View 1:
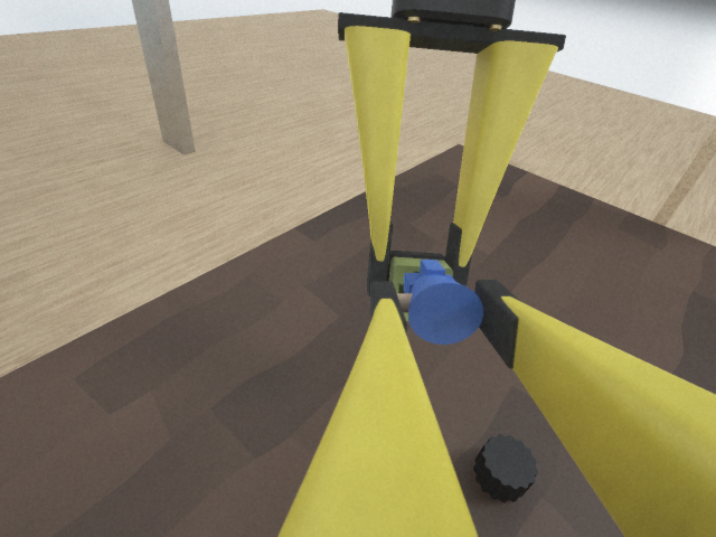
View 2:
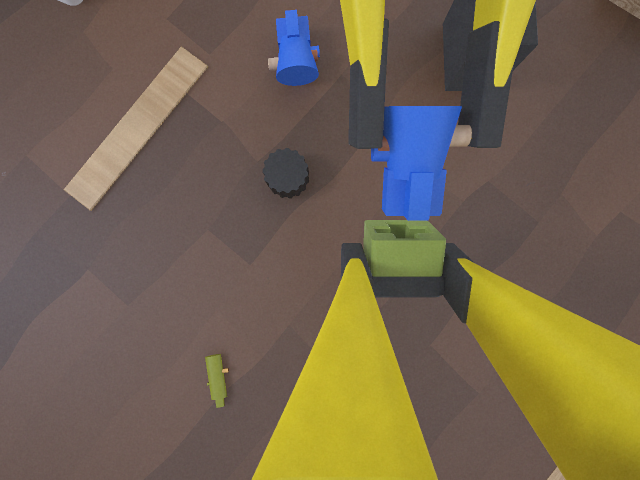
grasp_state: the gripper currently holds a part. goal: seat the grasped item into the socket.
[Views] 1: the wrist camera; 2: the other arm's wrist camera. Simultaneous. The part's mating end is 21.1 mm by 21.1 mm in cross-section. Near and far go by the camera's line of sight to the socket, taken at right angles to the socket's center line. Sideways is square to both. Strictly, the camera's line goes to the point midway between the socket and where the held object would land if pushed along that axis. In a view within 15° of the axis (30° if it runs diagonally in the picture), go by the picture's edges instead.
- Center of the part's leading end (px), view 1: (426, 281)
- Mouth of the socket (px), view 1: (420, 294)
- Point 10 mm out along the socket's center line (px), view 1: (424, 302)
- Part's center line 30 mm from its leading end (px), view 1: (440, 305)
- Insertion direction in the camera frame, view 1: [-0.03, -0.29, 0.96]
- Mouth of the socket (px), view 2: (402, 229)
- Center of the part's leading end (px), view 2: (410, 213)
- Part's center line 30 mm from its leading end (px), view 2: (417, 131)
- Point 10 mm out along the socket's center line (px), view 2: (403, 206)
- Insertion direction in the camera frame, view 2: [0.00, 0.95, 0.33]
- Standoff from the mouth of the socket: 9.7 mm
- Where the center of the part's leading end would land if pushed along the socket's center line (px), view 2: (408, 237)
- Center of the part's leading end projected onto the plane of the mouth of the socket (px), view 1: (422, 274)
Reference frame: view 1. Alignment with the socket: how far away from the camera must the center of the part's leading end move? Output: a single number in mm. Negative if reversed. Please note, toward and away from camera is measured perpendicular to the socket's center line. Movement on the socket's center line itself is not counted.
8.9
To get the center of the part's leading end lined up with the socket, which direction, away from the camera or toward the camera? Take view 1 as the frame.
Away
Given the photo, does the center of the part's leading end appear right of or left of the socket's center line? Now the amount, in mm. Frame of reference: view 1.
Right, 5.4 mm
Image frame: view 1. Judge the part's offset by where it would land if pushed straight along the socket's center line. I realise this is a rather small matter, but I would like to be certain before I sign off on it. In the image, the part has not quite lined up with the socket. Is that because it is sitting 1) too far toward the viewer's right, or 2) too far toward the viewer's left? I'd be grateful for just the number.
1
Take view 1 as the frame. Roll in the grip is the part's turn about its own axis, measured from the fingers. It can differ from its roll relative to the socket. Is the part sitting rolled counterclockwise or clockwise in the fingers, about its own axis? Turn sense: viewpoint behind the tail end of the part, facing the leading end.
Clockwise
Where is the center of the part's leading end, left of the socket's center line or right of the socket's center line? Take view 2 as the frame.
Right
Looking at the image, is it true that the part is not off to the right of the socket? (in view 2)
No
